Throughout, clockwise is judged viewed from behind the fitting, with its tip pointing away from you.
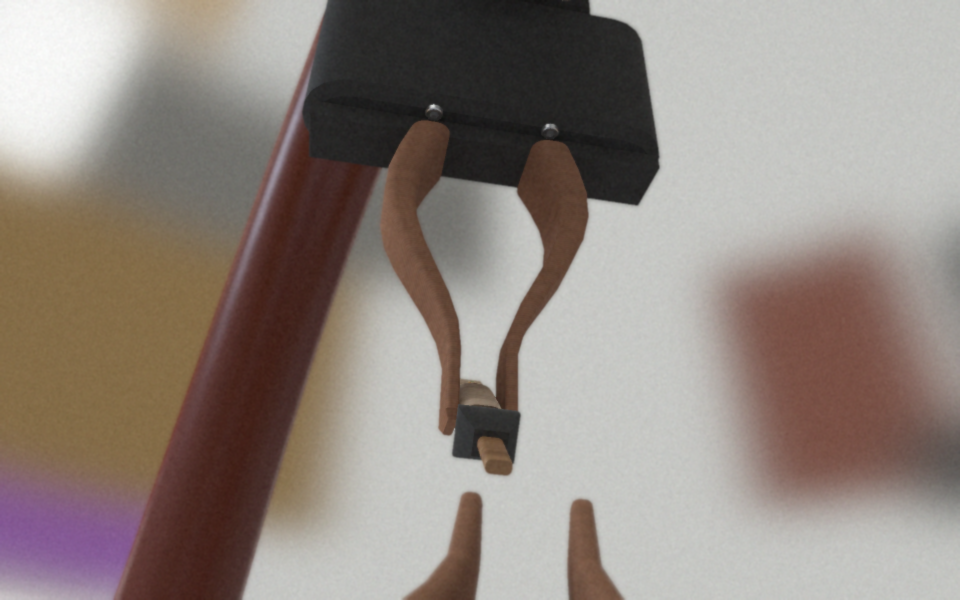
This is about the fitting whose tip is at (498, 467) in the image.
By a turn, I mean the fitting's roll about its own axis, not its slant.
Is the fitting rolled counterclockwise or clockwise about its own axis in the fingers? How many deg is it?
0.0°
